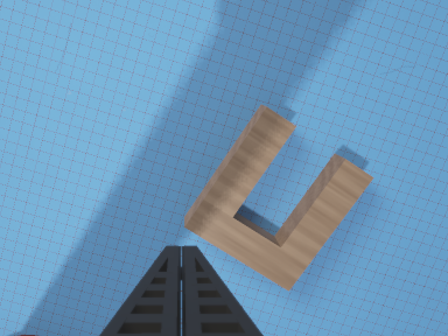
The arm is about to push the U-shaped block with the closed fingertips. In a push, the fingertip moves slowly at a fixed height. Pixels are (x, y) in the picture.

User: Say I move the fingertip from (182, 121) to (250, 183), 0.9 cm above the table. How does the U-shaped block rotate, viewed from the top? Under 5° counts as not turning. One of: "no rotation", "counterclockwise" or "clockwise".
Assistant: no rotation
